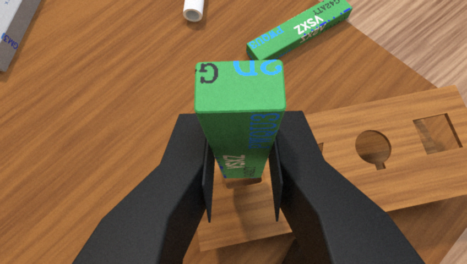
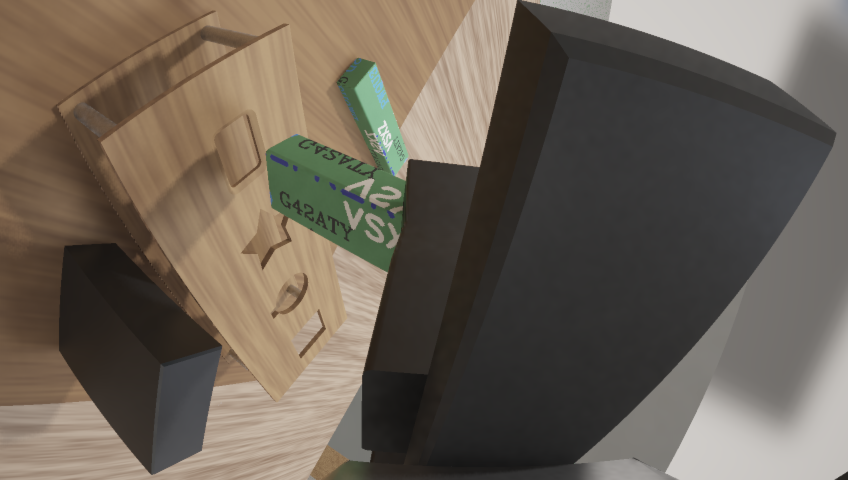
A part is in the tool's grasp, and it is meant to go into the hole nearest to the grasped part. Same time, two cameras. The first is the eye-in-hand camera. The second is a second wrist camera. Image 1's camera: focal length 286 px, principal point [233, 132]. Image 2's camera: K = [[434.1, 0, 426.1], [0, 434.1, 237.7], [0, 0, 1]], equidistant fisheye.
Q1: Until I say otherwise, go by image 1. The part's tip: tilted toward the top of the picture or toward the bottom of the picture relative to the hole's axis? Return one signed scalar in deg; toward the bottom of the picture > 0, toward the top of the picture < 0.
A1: 0
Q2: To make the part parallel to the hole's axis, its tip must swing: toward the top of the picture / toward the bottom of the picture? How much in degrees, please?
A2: 0 deg
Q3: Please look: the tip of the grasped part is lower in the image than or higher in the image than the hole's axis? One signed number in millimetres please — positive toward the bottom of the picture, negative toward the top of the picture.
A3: -1.0
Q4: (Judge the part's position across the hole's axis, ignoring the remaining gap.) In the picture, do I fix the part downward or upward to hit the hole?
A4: Fix it downward in the picture.
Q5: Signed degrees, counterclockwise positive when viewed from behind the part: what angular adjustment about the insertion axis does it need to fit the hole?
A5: +11
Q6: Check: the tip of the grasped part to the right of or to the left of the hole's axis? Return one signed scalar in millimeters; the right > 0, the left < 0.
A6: -0.1
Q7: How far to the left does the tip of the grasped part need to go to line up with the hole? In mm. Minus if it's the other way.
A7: -0.1
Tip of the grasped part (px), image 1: [242, 166]
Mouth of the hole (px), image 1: [242, 173]
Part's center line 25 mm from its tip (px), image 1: [241, 153]
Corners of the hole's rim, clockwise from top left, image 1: [222, 166], [257, 158], [262, 181], [226, 189]
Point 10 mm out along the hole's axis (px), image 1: [242, 170]
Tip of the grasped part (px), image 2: [283, 171]
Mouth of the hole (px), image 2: [241, 153]
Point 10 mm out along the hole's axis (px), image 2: [265, 165]
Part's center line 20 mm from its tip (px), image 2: [343, 200]
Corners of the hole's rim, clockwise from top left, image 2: [215, 138], [250, 113], [264, 165], [234, 191]
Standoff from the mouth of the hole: 16.1 mm
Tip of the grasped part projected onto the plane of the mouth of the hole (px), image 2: [244, 151]
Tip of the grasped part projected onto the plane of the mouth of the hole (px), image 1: [242, 171]
